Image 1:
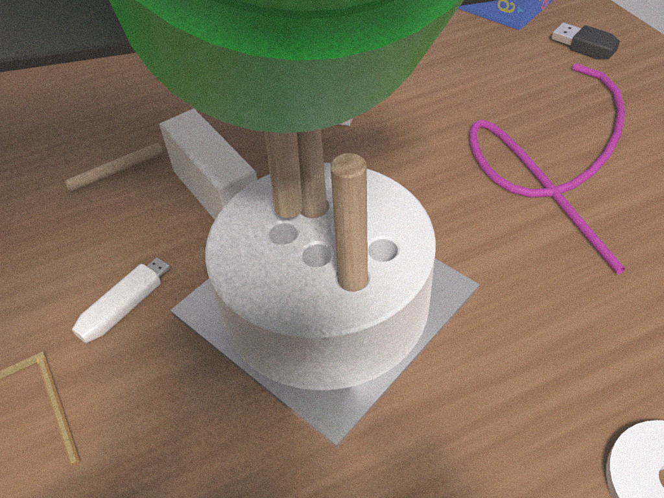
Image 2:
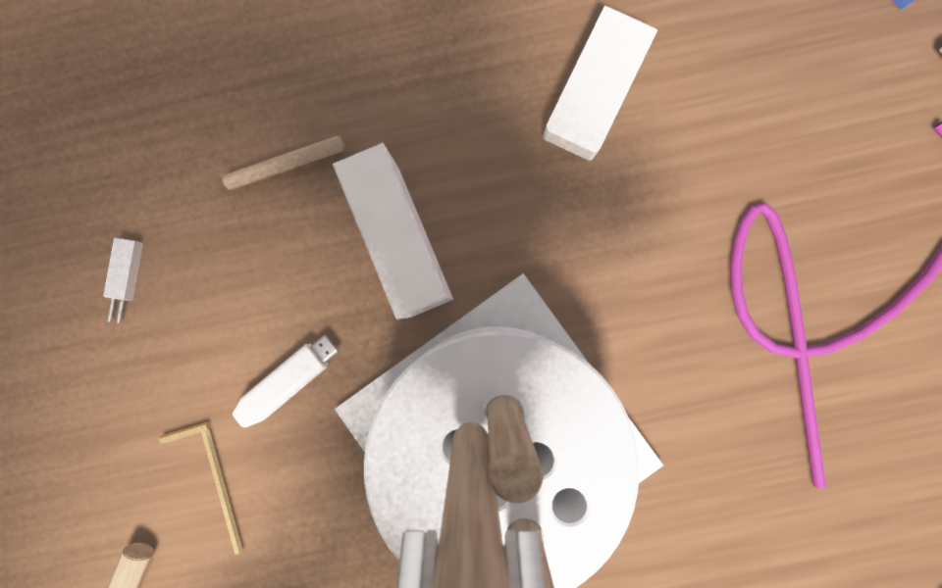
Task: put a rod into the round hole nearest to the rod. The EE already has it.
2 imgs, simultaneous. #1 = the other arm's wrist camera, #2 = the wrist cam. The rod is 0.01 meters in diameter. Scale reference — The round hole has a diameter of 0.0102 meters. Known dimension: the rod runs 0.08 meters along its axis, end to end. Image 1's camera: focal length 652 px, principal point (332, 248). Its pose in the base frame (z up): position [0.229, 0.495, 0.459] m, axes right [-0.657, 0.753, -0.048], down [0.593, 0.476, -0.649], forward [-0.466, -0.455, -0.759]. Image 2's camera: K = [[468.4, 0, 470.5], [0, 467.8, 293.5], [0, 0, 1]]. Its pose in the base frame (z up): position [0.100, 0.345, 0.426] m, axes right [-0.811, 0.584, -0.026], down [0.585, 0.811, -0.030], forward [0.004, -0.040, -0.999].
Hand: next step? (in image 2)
Move the rod 2.9 mm left and 4.6 mm away from the camera. Then slide it straight in.
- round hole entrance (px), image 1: (282, 232)
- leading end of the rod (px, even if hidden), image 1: (288, 208)
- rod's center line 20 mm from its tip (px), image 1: (284, 165)
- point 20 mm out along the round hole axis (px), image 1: (276, 191)
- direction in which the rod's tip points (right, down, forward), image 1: [0.02, 0.65, 0.76]
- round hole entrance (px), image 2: (459, 447)
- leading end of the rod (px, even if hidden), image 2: (471, 439)
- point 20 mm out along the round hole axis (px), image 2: (455, 471)
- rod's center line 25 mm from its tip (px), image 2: (471, 471)
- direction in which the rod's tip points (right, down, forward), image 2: [0.00, 0.03, 1.00]
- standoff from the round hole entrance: 7.0 mm
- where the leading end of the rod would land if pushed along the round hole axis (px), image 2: (471, 433)
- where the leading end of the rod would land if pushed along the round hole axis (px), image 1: (290, 222)

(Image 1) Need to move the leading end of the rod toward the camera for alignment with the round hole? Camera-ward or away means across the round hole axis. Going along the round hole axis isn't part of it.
yes

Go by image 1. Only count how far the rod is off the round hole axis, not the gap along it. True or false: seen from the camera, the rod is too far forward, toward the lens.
False
